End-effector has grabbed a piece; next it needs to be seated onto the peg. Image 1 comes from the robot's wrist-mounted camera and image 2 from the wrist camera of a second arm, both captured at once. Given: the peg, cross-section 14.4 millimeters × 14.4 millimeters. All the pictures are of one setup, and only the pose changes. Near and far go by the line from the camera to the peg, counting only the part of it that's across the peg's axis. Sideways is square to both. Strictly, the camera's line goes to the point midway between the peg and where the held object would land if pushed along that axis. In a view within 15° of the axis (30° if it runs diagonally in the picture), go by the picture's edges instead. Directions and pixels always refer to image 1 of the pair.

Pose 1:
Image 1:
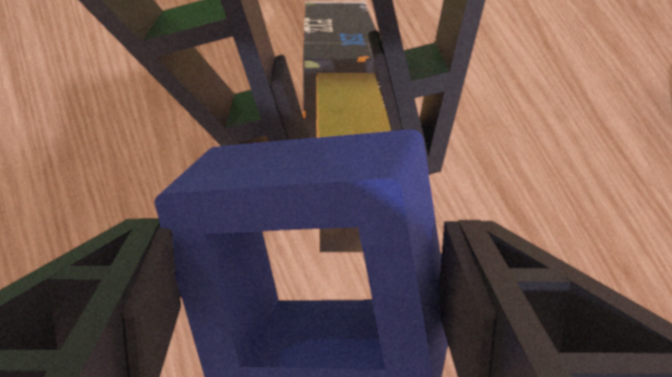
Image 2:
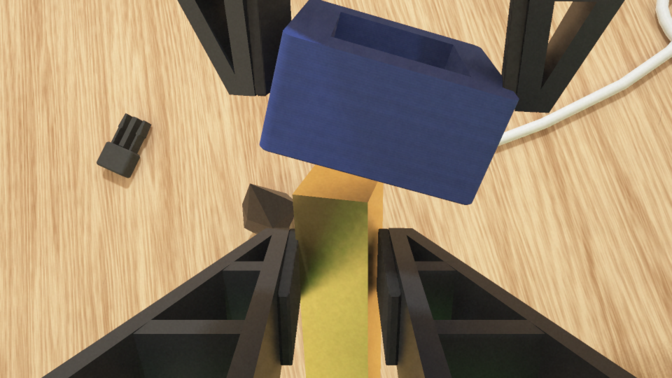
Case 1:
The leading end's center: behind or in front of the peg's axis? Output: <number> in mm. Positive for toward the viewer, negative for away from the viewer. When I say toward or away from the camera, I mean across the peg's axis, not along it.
0.9
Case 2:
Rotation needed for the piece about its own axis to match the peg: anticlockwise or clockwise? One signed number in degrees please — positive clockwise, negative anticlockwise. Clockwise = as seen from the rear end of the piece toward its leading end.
11
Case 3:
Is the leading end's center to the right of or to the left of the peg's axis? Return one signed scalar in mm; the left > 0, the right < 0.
5.7
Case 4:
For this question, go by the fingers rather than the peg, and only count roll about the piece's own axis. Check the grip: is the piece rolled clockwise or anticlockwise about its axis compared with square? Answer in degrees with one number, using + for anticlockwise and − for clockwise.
12

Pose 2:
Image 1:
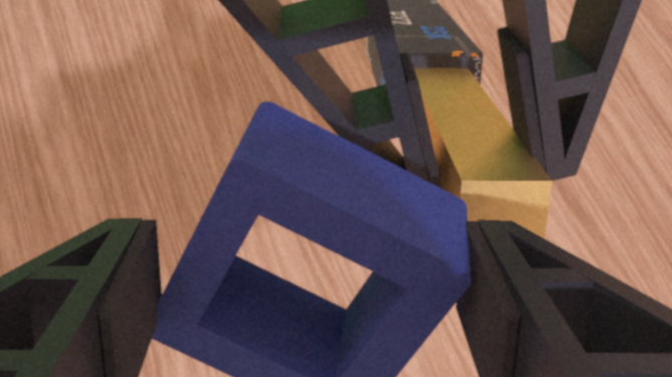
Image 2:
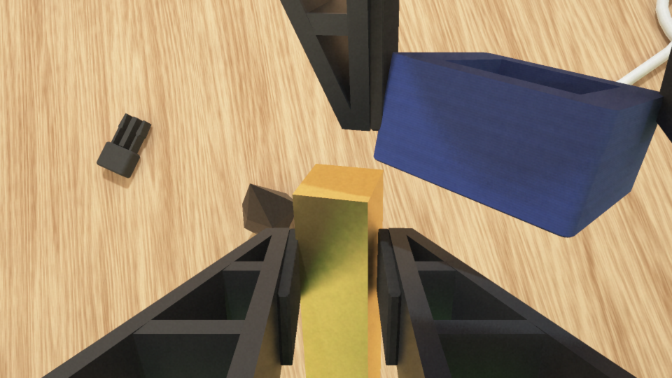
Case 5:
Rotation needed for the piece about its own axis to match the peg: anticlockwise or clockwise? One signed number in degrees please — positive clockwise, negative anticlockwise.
-26
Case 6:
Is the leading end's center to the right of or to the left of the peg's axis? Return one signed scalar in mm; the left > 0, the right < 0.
29.0
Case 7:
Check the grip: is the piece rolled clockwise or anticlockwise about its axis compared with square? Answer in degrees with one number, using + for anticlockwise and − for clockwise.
-26

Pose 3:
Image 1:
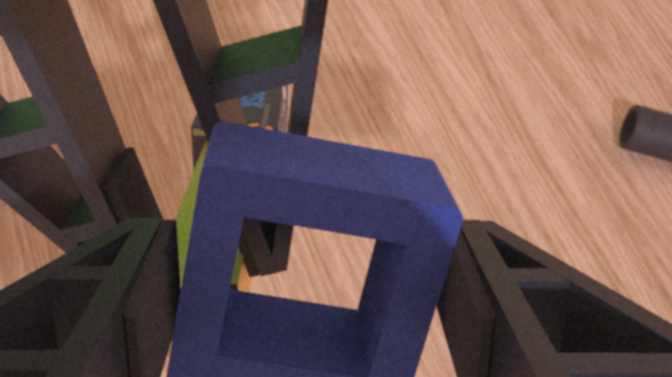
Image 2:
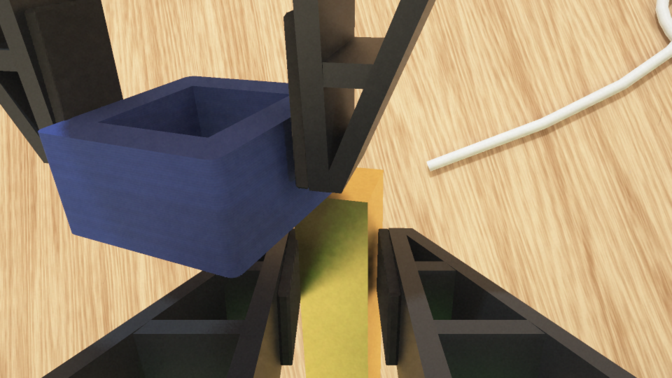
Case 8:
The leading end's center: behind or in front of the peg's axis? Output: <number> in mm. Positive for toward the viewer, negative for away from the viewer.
18.2
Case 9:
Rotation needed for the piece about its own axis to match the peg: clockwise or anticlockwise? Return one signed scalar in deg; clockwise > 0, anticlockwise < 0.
-11
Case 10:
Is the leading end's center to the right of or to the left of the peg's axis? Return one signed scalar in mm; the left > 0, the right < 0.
-15.5
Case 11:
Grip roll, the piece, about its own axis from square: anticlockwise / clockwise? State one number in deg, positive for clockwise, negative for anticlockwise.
11

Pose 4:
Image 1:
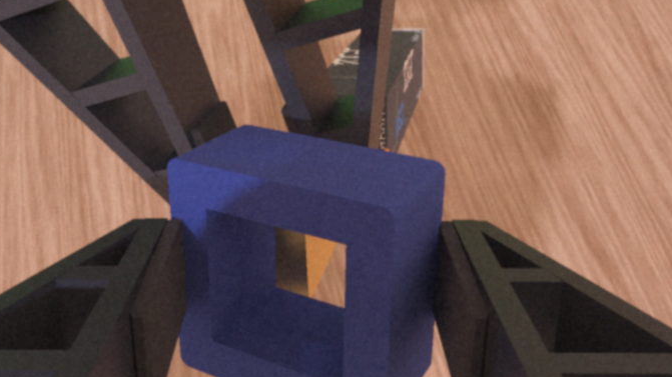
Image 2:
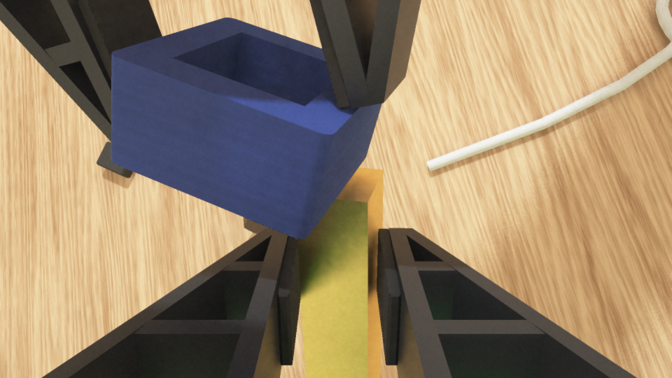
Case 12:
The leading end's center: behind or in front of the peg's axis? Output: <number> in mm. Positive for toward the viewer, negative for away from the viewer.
13.8
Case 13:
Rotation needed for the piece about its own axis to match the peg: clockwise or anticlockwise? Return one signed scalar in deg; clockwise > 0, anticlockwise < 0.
-3
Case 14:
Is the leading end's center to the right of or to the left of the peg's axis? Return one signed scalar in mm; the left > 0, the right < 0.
-8.2
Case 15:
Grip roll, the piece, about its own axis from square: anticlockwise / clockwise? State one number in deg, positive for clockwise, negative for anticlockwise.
0

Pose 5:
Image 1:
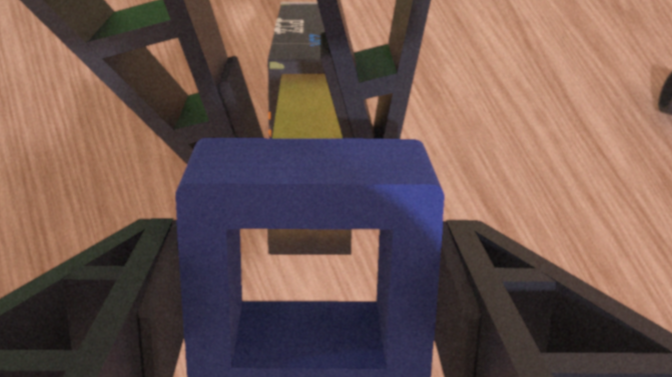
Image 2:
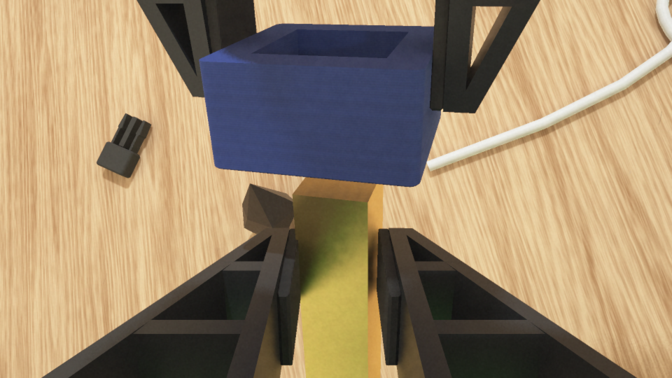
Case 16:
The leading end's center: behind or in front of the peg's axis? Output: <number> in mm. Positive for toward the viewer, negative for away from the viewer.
0.0
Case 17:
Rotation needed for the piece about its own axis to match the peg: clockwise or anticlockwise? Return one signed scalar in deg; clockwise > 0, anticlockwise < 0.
0
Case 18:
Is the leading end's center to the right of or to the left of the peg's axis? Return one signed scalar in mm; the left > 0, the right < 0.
0.0
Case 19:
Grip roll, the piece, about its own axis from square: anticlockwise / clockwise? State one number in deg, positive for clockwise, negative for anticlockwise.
0
